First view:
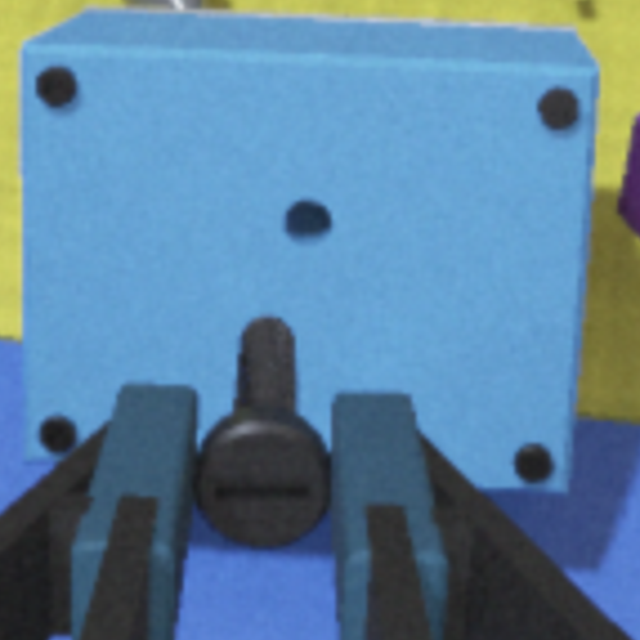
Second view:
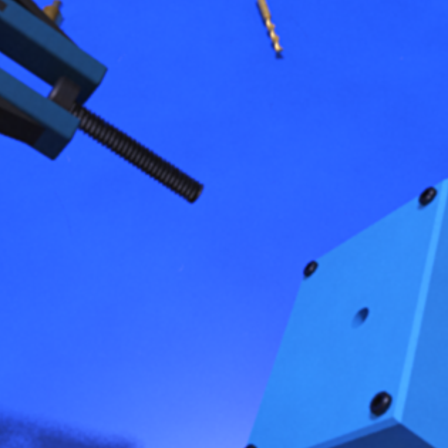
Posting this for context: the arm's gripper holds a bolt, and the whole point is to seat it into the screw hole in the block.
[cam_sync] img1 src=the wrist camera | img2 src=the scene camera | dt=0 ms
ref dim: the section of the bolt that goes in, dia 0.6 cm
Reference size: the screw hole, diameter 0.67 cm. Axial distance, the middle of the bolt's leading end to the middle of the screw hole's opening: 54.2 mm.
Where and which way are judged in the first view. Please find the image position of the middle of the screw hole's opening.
(307, 223)

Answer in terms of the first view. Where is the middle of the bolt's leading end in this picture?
(267, 341)

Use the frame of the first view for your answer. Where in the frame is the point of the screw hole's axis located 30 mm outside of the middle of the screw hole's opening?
(288, 281)

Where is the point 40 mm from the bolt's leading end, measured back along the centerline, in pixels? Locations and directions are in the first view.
(262, 485)

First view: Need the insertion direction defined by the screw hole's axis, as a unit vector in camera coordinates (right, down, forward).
[0.09, -0.20, 0.97]

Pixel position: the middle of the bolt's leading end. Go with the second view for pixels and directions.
(197, 194)

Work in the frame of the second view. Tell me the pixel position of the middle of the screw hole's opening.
(359, 318)

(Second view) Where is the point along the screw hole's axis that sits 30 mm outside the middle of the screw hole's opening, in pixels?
(273, 252)

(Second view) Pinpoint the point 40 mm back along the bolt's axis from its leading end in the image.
(52, 98)

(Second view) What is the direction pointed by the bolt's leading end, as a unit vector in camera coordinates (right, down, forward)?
[0.79, 0.50, 0.37]

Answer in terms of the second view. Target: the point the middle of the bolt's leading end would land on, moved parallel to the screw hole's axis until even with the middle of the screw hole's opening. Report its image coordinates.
(360, 317)

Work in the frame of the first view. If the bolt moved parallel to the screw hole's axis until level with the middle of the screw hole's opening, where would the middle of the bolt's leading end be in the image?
(307, 222)

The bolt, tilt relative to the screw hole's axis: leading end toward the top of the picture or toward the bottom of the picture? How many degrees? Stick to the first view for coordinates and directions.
0 degrees

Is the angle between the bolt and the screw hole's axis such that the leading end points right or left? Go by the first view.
Left

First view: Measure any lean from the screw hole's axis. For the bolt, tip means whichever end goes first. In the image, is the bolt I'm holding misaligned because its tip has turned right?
No
